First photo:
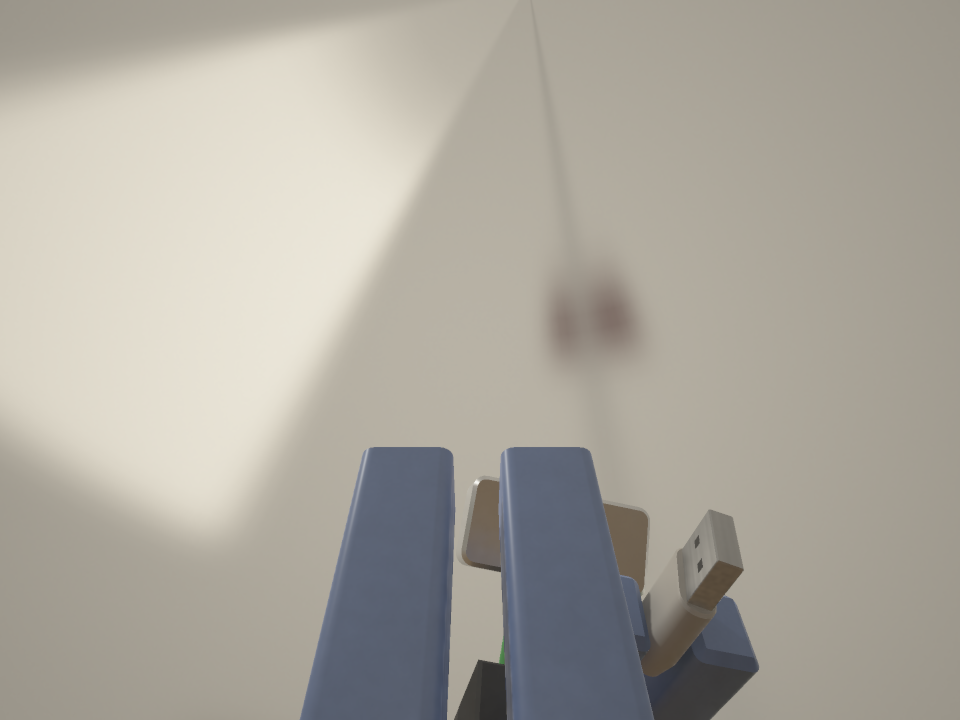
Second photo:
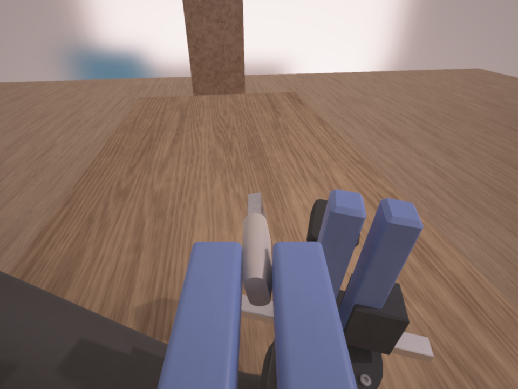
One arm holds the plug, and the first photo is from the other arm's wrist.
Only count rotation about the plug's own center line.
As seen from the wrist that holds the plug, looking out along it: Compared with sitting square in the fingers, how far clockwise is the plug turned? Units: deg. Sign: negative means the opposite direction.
-10.7
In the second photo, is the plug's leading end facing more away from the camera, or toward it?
Away
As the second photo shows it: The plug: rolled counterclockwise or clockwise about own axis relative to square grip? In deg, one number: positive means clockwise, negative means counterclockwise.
-10.7
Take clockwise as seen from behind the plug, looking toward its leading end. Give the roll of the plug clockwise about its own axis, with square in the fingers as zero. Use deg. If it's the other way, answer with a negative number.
-10.7
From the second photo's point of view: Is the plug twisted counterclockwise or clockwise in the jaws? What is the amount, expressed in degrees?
Counterclockwise, 10.7 degrees
